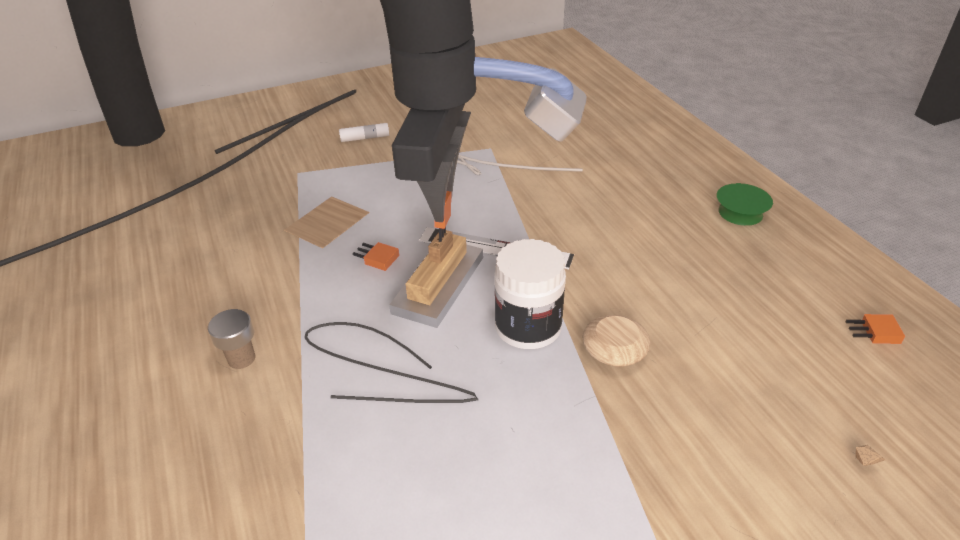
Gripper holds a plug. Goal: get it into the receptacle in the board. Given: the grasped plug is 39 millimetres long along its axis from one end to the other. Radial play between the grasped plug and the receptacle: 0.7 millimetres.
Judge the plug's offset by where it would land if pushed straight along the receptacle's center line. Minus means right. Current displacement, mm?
-2 mm
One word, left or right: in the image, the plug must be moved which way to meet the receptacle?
left
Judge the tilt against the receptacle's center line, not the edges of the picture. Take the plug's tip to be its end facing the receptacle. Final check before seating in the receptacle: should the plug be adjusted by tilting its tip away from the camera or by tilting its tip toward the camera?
It should be adjusted by tilting its tip 9° away from the camera.
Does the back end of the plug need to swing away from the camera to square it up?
No
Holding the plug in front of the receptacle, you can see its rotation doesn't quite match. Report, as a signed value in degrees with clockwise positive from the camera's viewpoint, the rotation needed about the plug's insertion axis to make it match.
+13 degrees
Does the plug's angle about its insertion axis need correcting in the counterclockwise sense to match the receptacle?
No.
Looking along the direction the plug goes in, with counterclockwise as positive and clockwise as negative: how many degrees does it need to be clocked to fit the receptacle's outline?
-13°
